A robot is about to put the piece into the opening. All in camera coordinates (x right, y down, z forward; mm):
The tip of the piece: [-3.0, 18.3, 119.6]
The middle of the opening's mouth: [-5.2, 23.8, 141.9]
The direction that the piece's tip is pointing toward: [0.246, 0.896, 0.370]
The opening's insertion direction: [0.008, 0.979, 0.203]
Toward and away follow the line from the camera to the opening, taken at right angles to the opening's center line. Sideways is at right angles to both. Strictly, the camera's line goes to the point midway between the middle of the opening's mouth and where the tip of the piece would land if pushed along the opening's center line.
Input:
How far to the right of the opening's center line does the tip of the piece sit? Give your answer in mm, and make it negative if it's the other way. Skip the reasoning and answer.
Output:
2
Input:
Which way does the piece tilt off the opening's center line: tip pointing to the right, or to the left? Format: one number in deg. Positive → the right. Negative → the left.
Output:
14
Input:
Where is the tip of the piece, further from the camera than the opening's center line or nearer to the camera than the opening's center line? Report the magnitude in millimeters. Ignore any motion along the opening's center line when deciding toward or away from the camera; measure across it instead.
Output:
Nearer, 21 mm
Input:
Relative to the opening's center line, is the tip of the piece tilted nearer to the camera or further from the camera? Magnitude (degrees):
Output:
Further, 10 degrees
